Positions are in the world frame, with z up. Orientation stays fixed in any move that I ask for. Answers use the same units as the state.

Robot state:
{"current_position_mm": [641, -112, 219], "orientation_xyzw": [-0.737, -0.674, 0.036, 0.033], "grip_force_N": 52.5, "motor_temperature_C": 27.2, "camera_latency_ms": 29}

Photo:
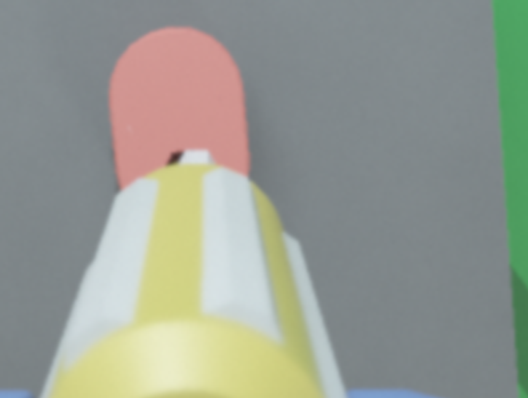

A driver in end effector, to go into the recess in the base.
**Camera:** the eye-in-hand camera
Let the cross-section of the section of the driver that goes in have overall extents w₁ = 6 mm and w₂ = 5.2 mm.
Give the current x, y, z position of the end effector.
[641, -112, 219]
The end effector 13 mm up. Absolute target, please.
[641, -112, 232]
